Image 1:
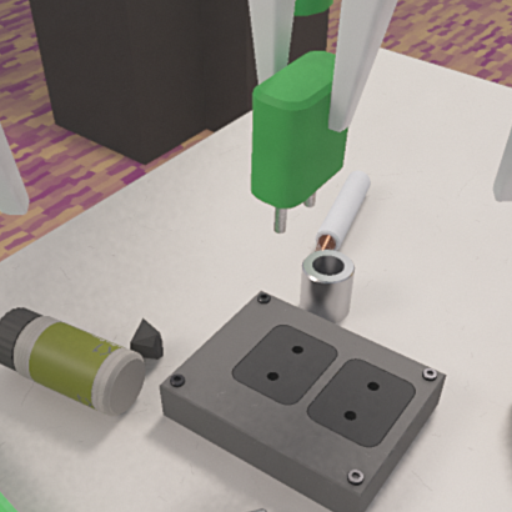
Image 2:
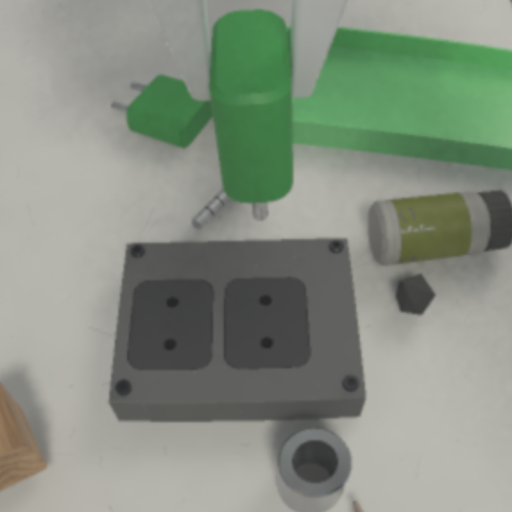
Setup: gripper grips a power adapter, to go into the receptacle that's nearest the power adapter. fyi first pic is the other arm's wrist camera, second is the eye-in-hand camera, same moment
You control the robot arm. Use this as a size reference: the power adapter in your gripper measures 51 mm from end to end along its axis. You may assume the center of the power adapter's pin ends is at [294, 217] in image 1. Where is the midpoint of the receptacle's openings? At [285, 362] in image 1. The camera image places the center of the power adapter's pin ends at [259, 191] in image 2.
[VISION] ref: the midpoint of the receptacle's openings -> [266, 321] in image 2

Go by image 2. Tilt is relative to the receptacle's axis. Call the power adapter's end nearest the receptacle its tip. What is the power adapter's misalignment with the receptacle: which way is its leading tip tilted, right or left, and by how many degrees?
Right, 2 degrees
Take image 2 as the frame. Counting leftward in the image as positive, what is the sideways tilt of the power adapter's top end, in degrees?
2°
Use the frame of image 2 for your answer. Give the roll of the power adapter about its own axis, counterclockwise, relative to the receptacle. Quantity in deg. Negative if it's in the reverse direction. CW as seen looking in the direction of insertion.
0
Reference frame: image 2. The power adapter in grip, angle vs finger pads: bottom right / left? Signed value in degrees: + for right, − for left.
2
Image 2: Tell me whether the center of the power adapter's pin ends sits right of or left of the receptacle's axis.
left
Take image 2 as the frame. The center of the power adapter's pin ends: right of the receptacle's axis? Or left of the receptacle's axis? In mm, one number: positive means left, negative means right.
1.4
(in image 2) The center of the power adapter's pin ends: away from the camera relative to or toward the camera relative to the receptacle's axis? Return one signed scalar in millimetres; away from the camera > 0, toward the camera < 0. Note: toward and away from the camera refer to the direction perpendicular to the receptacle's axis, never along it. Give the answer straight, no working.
0.6
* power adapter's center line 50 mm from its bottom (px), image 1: [306, 79]
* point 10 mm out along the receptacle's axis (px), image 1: [286, 345]
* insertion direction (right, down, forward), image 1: [-0.01, 0.70, 0.72]
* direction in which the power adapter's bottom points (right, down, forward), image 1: [-0.04, 0.68, 0.73]
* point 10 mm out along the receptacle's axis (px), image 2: [266, 307]
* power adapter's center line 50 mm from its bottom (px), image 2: [249, 52]
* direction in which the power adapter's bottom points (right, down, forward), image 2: [0.05, 0.62, 0.78]
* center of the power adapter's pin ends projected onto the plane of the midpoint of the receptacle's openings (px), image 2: [262, 319]
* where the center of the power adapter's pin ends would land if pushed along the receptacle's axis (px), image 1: [287, 365]
